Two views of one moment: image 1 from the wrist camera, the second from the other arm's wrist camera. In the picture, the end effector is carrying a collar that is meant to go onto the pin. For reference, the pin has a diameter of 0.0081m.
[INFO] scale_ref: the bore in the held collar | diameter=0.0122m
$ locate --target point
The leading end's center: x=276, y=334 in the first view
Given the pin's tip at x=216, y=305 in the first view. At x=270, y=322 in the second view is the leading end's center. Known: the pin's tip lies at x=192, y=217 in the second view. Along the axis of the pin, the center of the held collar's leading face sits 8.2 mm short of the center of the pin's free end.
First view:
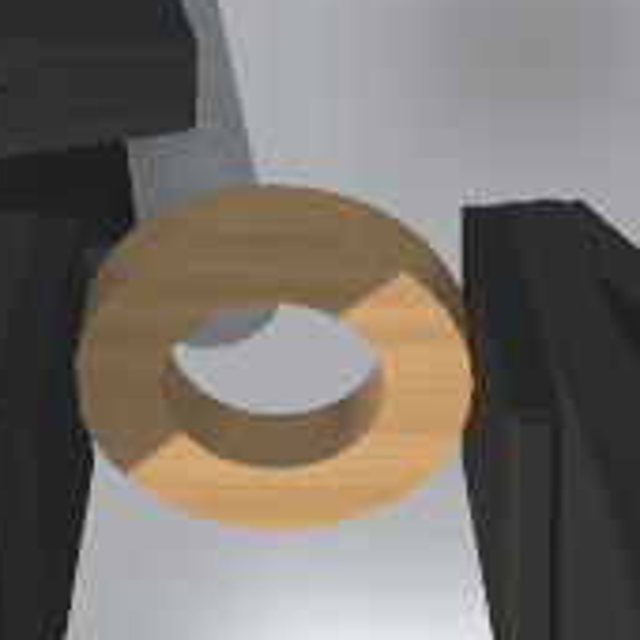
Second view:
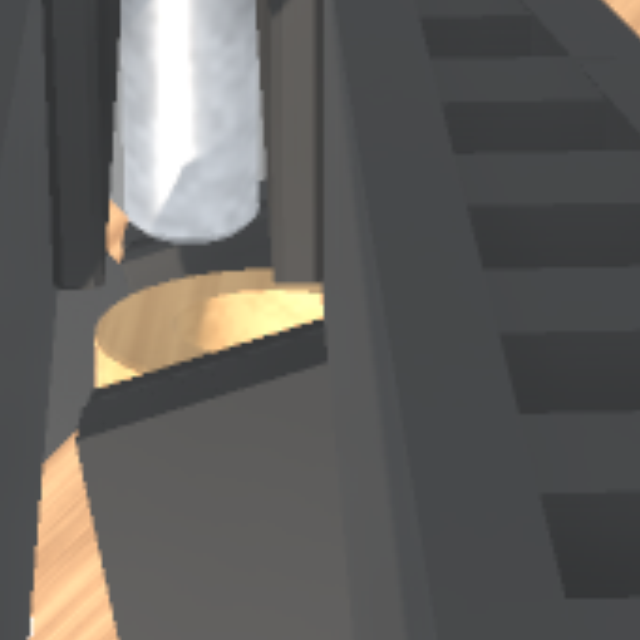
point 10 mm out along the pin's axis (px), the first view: x=236, y=421
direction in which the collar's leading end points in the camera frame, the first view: [0.01, -0.54, 0.84]
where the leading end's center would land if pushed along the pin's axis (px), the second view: x=269, y=198
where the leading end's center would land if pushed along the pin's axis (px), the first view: x=256, y=242

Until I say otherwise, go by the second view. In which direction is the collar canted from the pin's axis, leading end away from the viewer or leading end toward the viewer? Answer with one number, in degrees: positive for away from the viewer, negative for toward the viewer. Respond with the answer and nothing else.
10

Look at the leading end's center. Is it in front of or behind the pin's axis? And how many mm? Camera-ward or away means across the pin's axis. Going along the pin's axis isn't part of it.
behind, 2 mm

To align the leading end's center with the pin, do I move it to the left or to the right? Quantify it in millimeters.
left, 5 mm

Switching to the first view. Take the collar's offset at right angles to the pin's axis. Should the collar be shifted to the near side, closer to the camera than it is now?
No

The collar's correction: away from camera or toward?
Away from the camera.
